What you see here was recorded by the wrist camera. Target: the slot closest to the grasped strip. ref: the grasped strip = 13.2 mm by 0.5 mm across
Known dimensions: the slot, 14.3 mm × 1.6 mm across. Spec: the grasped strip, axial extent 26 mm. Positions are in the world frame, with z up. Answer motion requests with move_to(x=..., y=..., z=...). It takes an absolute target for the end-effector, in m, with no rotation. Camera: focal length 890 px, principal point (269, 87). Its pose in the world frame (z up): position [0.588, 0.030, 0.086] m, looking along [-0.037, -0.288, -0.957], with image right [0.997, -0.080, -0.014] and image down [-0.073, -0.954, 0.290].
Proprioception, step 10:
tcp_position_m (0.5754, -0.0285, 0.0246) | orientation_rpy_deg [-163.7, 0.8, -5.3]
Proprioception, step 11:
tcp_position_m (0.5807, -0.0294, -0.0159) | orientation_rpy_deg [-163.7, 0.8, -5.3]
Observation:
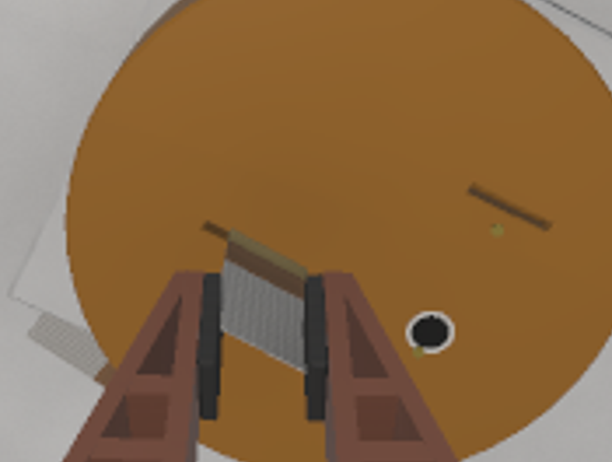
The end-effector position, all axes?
(0.5807, -0.0294, -0.0159)
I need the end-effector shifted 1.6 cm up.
move_to(x=0.5807, y=-0.0294, z=0.0001)
